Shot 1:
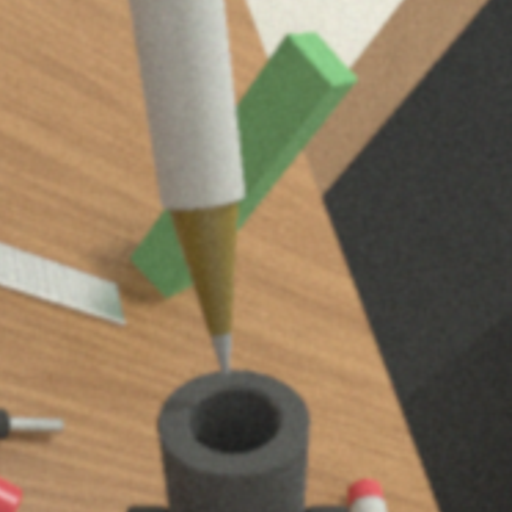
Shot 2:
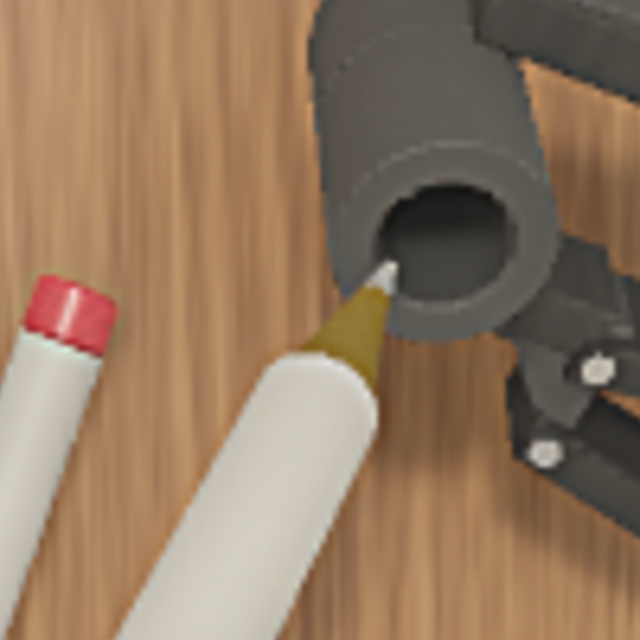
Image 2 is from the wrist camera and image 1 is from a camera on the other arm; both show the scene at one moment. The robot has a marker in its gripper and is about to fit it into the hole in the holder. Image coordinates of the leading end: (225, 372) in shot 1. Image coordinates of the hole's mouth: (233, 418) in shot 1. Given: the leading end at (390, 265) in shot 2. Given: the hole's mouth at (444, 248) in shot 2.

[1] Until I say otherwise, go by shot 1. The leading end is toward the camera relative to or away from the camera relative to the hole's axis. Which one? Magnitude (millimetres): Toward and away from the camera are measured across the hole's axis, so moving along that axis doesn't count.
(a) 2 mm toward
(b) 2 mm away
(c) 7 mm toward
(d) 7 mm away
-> d

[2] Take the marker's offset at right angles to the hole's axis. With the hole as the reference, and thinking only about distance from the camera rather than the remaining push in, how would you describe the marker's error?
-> Further from the camera than the target

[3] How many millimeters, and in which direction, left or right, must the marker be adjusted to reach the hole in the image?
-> 1 mm, right

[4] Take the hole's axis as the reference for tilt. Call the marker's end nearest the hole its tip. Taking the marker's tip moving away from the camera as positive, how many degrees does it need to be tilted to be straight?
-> 20°

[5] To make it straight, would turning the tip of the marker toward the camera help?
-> No

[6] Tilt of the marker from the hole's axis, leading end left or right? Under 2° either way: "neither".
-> Right

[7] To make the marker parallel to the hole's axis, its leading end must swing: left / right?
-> Left

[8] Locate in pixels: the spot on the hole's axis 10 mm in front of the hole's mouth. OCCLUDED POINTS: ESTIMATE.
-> (232, 373)

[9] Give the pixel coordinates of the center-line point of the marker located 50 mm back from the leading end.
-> (180, 32)

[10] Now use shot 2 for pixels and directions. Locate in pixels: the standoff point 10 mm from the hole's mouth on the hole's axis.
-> (453, 300)

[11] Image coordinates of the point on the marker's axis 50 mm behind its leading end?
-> (248, 539)

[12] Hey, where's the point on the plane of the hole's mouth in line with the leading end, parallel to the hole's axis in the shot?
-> (387, 241)

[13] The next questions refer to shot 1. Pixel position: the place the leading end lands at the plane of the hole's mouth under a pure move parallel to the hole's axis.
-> (226, 392)
